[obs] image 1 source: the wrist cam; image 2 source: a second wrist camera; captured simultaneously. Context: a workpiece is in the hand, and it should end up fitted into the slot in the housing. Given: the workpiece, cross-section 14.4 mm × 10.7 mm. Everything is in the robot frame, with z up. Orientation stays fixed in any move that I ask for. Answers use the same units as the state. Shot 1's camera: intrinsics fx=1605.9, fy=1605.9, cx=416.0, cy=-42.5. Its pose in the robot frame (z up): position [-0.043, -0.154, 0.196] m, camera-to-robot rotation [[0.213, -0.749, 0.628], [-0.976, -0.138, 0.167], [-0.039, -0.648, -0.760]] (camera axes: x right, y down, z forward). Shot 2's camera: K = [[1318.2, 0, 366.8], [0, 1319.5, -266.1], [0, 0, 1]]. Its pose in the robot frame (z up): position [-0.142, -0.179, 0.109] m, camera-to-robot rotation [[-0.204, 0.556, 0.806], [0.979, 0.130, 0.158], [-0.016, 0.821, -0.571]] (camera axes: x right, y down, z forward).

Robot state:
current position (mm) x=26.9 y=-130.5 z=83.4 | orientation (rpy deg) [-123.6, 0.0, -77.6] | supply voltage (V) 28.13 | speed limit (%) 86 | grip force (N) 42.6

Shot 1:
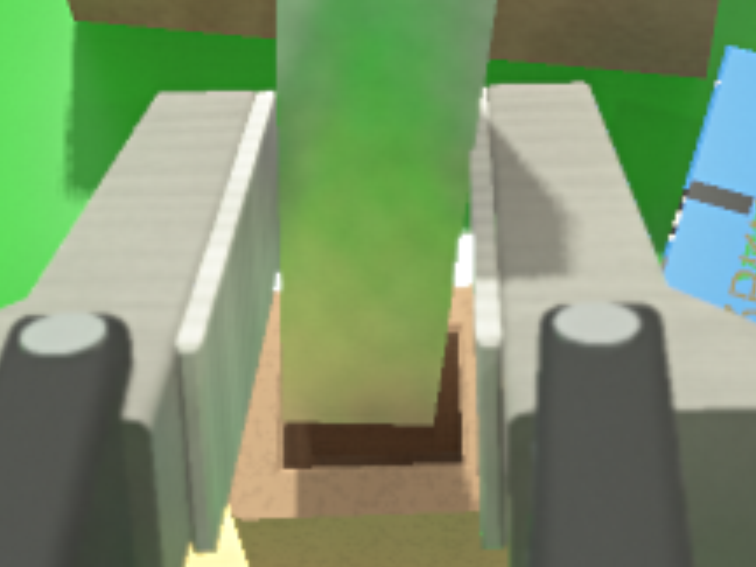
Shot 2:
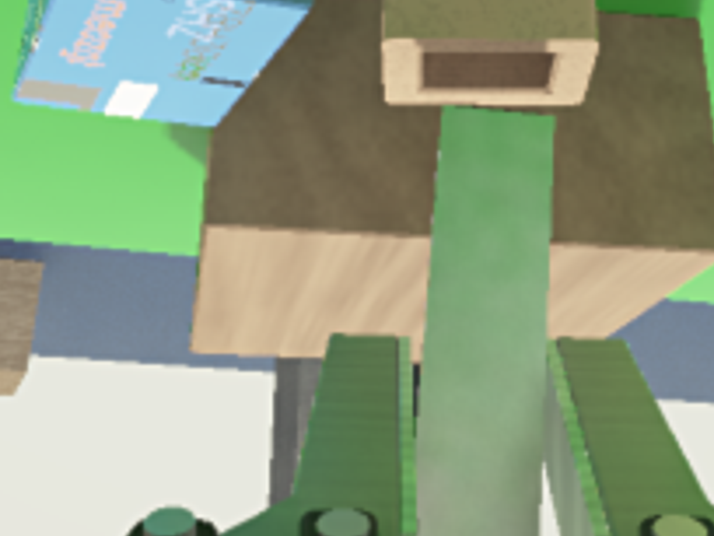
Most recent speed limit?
86%
